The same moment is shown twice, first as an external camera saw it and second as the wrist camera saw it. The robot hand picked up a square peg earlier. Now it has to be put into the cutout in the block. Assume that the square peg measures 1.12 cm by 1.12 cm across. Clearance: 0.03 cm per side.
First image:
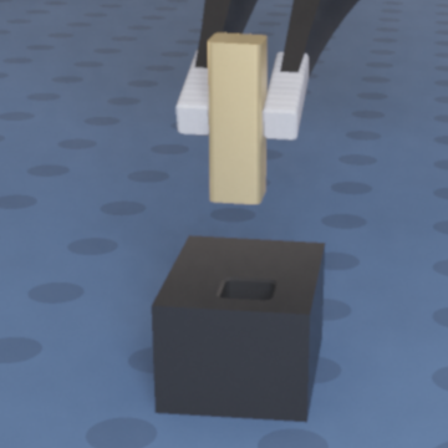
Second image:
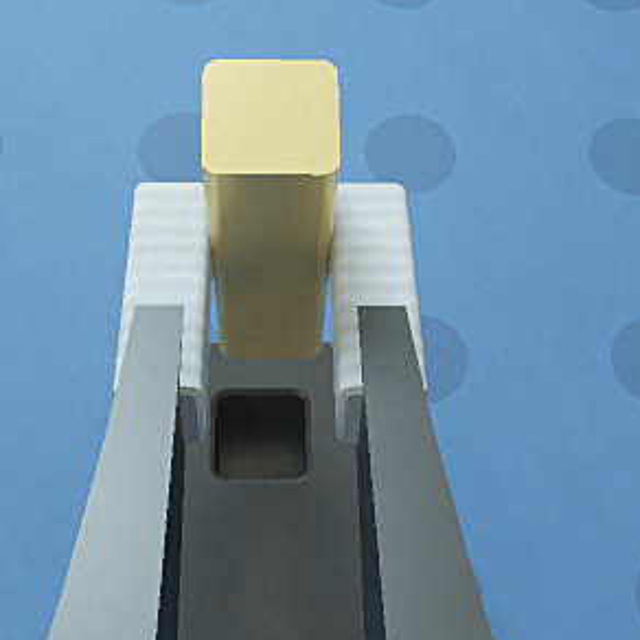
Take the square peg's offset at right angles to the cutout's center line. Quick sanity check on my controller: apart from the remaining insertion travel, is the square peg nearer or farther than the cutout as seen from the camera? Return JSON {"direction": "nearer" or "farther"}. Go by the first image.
{"direction": "nearer"}
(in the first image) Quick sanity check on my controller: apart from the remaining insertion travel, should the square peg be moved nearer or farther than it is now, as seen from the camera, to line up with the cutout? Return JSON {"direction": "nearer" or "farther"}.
{"direction": "farther"}
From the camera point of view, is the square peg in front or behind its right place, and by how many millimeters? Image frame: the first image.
In front, 4.7 mm
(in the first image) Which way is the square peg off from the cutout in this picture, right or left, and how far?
Left, 2.1 mm
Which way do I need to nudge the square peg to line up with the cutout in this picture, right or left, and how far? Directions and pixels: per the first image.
Right, 2.1 mm
